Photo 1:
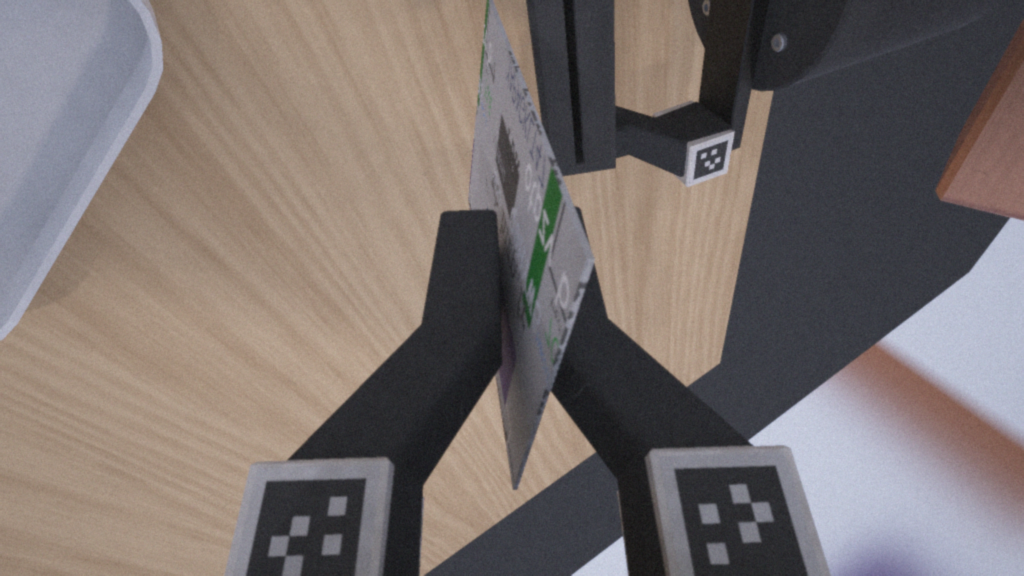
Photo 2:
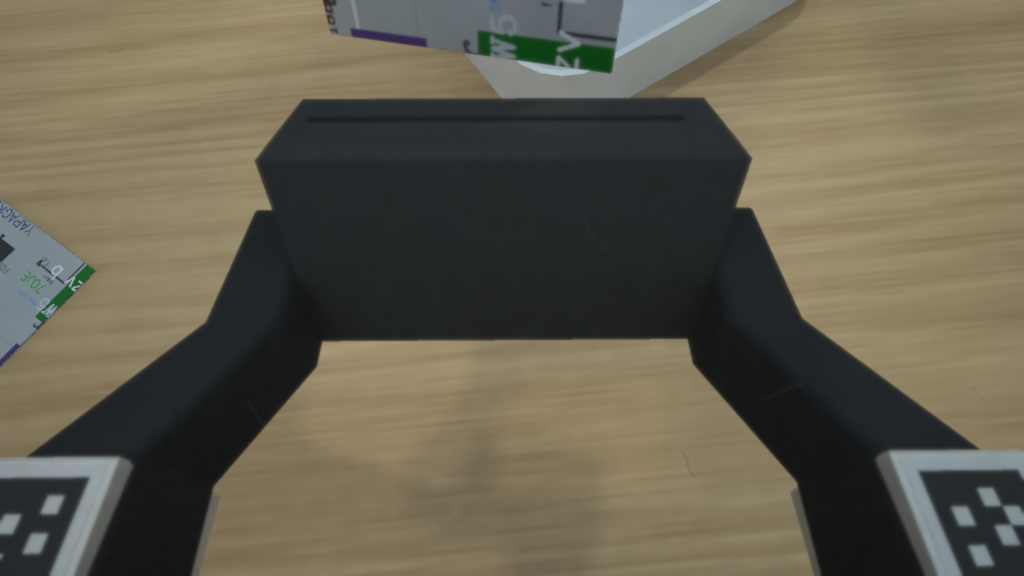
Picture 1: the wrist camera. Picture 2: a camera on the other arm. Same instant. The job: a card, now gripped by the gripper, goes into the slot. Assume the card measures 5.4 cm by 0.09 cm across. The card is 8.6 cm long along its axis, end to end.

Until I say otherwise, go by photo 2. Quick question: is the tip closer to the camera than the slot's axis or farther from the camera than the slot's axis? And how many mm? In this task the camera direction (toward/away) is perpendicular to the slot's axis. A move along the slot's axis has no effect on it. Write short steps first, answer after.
Photo 2: tip at [464, 52], slot at [496, 117]
Photo 1: tip at [477, 111], slot at [573, 68]
Let g be the gap along the axis, d the offset away from photo 2's camera, and s the offset to the right in photo 2
s ≈ -4.9 mm
In photo 2 it looks 11.3 mm out along the axis: 0.92 g + 0.38 d + 0.01 s = 11.3
In photo 1 it looks -25.6 mm across the axis (right is positive): -0.99 d + 0.13 s = -25.6
Solving: g = 1.9 mm, d = 25.2 mm
Answer: 25.2 mm farther

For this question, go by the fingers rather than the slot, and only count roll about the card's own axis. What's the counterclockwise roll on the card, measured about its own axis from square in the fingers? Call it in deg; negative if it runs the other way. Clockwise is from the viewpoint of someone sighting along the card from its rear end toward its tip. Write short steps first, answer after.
Across its tip, its midline runs from [338, 34] to [603, 71]
Square in the fingers, that would run from [328, 43] to [605, 61]
So it's rolled about 9° clockwise
Answer: -9

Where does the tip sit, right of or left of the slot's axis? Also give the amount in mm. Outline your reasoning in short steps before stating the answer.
Tip at [464, 52], slot at [496, 117]
Gap along the axis ≈ 1.9 mm
Pushed straight in, it lands at [464, 62]
Its miss has a component of 29.5 px left
Scale that way ≈ 6.02 px/mm
Offset = 29.5 / 6.02 = 4.9 mm
Answer: 4.9 mm left

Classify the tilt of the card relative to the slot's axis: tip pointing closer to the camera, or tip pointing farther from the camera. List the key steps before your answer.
If it were straight, the card would be seen about 74° from end-on
It's seen about 67° from end-on
Its rear end leans 74 - 67 = 7° closer to the camera, so its tip points farther from the camera
Answer: farther

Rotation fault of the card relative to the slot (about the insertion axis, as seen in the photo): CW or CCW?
CW

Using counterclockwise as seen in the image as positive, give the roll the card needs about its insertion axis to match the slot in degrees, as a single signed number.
17

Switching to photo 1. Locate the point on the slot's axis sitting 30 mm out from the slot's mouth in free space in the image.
[590, 133]

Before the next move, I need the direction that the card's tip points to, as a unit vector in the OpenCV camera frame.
[-0.15, -0.71, 0.69]

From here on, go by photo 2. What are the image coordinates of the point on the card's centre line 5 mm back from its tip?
[462, 23]

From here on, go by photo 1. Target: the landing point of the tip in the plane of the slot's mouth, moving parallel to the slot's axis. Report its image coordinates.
[477, 108]
